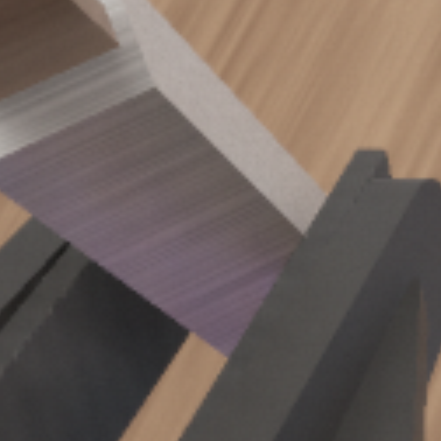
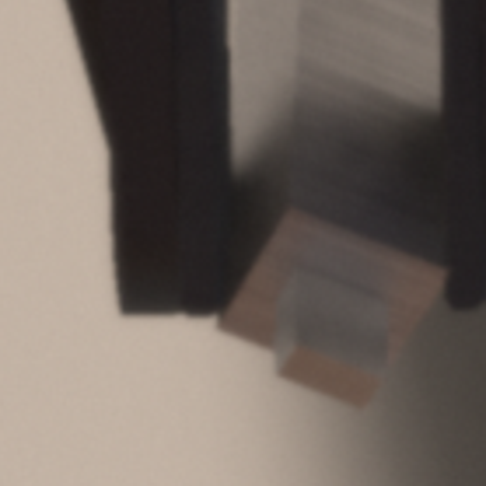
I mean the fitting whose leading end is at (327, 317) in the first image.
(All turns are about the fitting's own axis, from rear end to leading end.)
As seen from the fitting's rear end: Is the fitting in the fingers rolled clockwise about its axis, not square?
No
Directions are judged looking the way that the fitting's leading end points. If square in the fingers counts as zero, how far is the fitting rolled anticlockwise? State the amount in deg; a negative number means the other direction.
+29.1
